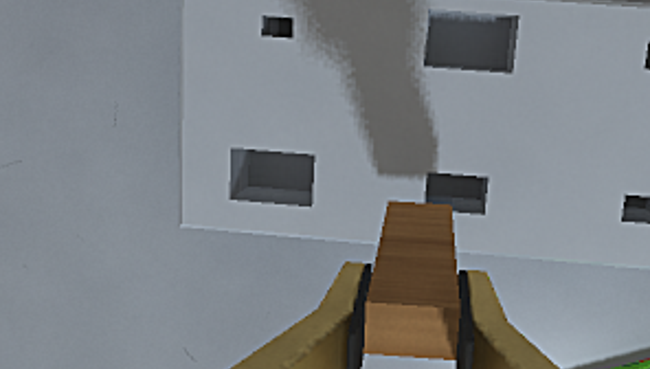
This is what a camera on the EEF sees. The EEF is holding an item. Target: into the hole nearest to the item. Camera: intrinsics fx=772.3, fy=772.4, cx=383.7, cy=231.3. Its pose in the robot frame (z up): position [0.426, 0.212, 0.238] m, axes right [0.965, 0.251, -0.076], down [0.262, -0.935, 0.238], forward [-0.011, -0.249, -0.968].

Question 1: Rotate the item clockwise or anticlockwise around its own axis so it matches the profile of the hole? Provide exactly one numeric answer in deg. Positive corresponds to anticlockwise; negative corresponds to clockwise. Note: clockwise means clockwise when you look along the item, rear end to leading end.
-1.1

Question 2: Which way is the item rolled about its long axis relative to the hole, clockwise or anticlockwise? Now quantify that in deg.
Anticlockwise, 1.1°

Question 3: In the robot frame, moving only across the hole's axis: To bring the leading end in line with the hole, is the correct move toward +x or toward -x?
+x

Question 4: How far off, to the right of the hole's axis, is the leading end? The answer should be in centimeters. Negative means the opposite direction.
-0.97

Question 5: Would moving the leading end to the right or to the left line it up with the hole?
Right

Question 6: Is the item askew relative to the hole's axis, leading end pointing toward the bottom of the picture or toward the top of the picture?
Up

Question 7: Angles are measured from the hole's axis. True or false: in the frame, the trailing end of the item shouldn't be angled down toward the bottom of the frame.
True

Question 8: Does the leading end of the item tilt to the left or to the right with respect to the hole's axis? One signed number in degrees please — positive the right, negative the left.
-0.8

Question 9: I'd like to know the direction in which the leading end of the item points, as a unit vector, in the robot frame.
[-0.03, 0.05, -1.00]

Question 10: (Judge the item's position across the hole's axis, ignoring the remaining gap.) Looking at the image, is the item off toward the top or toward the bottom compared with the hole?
It's off toward the bottom of the image.

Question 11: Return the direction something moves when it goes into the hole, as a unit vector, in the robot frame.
[0.00, 0.00, -1.00]
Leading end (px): (418, 221)
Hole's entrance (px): (455, 193)
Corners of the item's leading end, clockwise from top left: (388, 200), (451, 204), (448, 241), (386, 237)
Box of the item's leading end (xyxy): [386, 200, 451, 241]
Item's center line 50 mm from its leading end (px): (413, 293)
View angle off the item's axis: 16.5°

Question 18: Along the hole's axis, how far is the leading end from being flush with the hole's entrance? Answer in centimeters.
Hard to tell when looking along the axis: roughly 0.70 to 3.00 cm. A look from the side would settle it.
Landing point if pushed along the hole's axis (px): (420, 205)
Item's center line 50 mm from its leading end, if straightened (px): (410, 279)
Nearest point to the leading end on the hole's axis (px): (457, 208)
